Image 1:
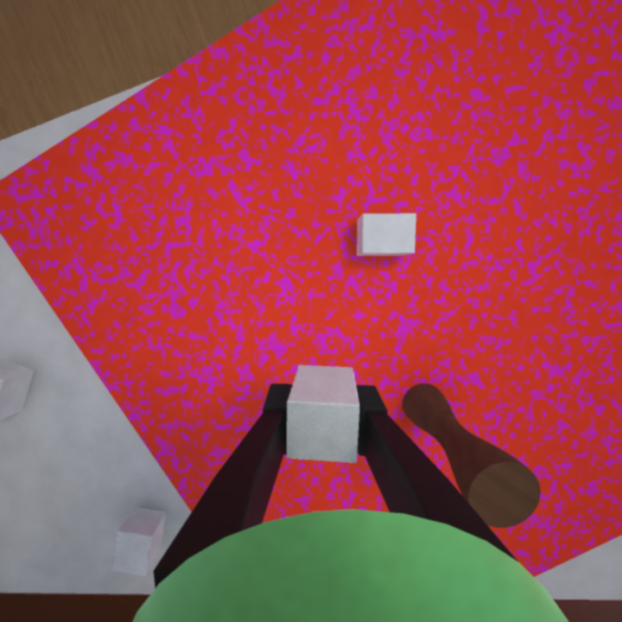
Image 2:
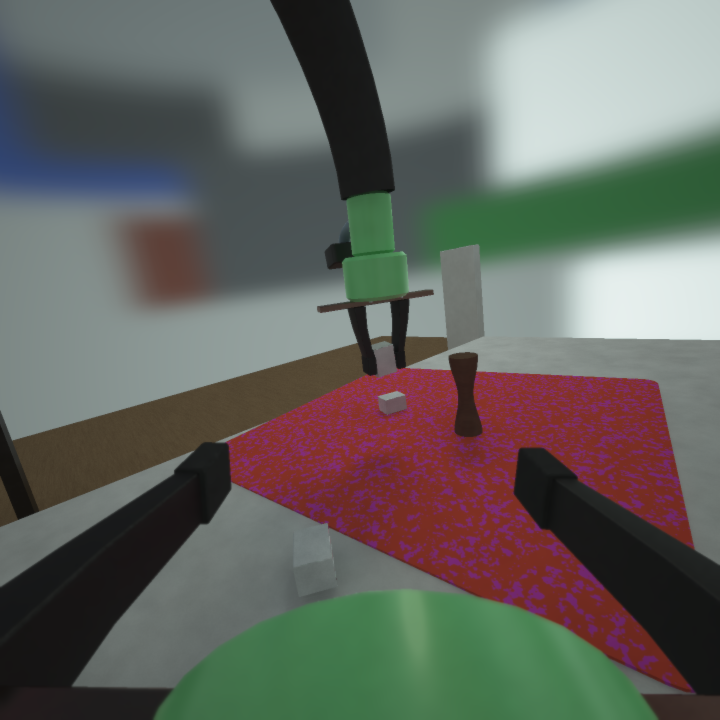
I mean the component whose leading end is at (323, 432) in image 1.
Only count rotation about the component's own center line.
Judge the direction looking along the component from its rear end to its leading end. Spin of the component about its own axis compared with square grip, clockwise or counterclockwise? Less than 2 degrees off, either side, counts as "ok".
Clockwise
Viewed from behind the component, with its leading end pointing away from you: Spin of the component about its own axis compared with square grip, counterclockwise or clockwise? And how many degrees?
Clockwise, 4 degrees
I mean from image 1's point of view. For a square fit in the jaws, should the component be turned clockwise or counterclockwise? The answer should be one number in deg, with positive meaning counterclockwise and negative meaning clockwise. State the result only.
+4
